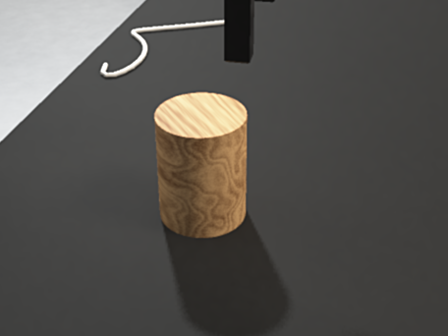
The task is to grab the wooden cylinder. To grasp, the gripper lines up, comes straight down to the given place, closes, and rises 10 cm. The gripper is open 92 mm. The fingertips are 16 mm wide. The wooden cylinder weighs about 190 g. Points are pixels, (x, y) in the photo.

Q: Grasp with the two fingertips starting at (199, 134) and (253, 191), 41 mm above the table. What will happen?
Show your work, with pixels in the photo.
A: Way in: clear.
The fingers overlap it by 47 mm from their tips.
Width at the pads: 63 mm
Once gripped, the pads press on it about 15° from head-on.
Weight: about 190 g
Center of mass: (201, 164), 20 mm horizontally from the middle of where it's gripped
The pads can hold that.
Answer: It's held firmly, and lifts cleanly.
